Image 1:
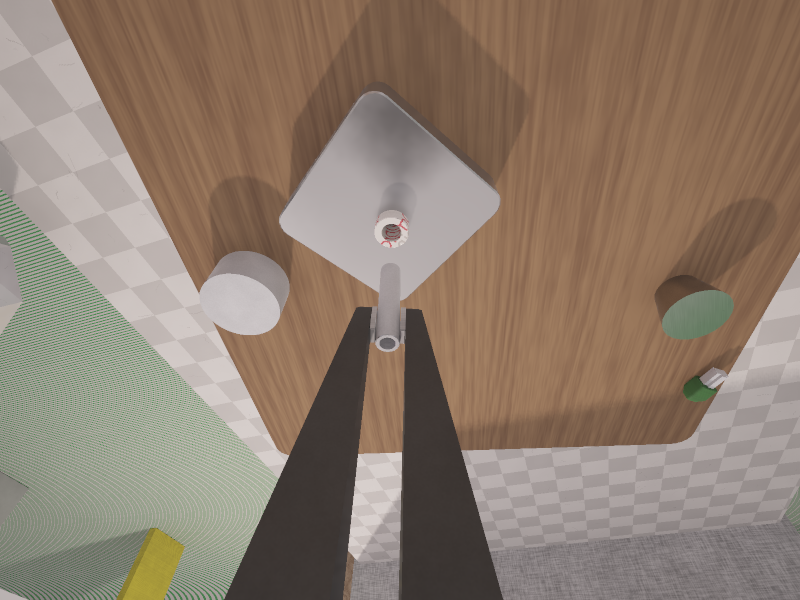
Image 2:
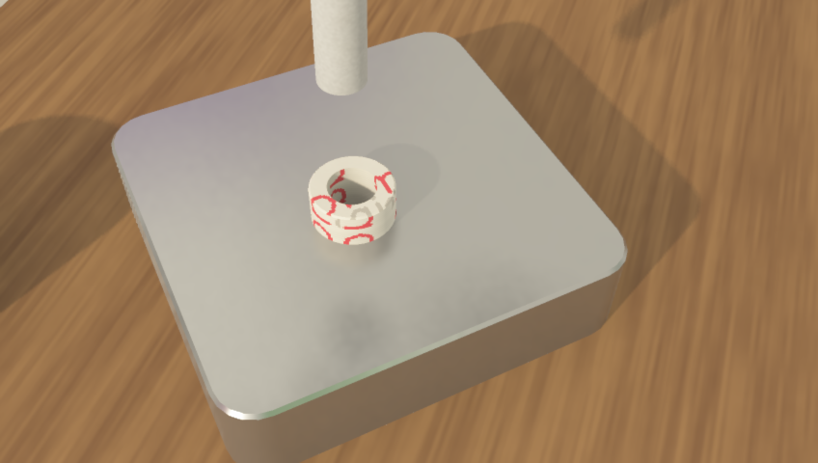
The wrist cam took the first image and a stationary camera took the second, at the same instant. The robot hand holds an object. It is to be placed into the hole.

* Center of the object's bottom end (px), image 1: (390, 271)
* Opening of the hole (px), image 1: (391, 232)
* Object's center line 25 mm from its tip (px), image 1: (389, 301)
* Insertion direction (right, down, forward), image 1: [0.02, -0.62, 0.79]
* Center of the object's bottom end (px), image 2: (341, 78)
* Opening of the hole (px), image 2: (352, 185)
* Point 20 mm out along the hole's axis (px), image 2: (348, 120)
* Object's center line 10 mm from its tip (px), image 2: (340, 36)
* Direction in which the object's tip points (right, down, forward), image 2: [-0.03, 0.64, 0.77]
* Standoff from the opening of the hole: 34.1 mm
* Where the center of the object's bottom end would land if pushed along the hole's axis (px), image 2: (348, 196)
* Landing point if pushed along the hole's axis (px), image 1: (393, 238)
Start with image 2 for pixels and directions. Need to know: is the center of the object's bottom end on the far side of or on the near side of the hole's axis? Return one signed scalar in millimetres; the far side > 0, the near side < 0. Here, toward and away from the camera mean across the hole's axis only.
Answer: -3.3
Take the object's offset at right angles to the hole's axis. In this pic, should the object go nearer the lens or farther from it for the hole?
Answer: Farther
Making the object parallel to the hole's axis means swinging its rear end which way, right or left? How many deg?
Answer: 1° left
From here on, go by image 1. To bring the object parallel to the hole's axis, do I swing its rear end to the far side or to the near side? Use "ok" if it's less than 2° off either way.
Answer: ok
